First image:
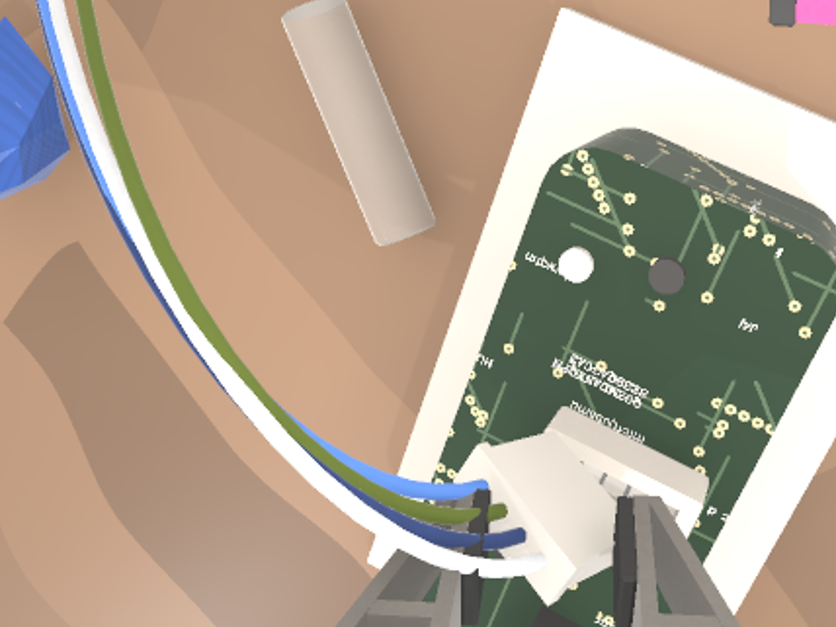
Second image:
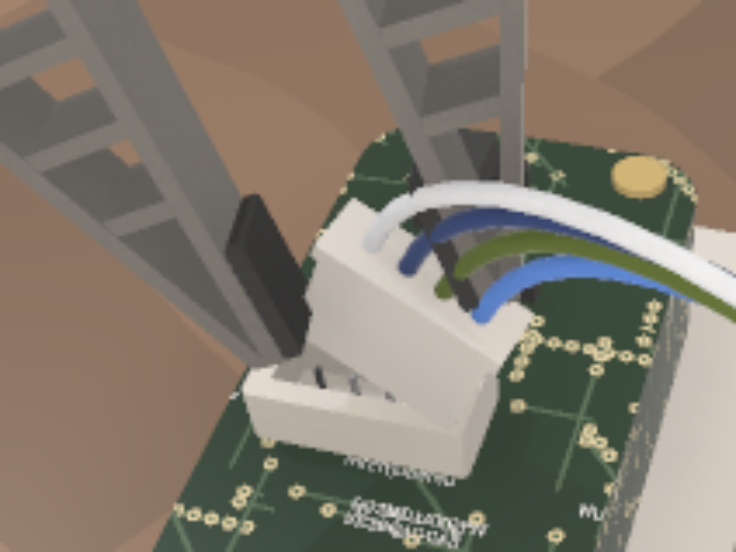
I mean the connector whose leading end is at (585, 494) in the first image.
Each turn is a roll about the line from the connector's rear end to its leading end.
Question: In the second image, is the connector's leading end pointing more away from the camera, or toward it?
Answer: Away
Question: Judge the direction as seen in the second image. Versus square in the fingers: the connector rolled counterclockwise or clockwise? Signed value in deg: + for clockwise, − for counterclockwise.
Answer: +35.0
